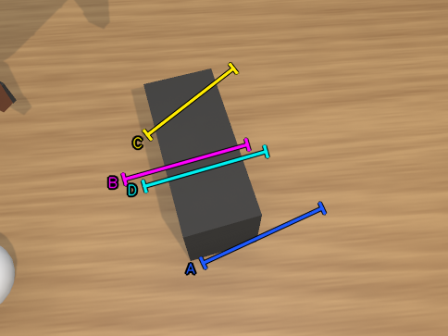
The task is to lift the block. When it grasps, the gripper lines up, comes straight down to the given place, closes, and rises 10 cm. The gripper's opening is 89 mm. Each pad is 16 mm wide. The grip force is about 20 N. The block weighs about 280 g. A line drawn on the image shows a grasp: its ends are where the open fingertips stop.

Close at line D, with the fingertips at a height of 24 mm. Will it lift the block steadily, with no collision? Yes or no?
Yes
